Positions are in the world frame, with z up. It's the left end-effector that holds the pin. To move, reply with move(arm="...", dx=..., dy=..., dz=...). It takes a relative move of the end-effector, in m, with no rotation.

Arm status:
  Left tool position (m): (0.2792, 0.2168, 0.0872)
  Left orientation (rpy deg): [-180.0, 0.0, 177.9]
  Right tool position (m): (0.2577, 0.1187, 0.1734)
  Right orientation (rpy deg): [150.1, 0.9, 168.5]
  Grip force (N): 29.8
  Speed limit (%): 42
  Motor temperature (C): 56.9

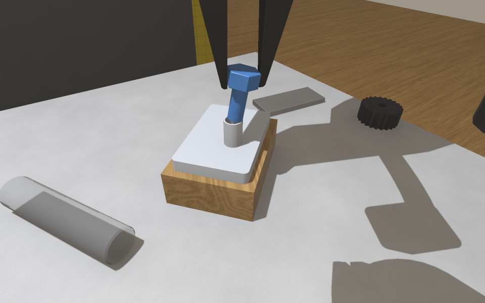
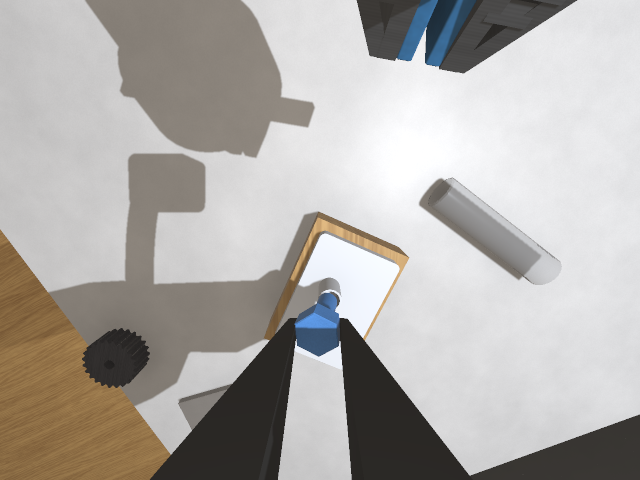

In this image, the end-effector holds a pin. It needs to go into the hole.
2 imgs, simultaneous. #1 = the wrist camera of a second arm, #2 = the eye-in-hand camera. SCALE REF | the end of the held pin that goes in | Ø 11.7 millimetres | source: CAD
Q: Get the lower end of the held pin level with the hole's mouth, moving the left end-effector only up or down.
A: move(arm="left", dx=0.0000, dy=0.0000, dz=-0.0011)
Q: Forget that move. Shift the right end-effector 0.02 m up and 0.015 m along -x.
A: move(arm="right", dx=-0.0150, dy=0.0000, dz=0.0200)
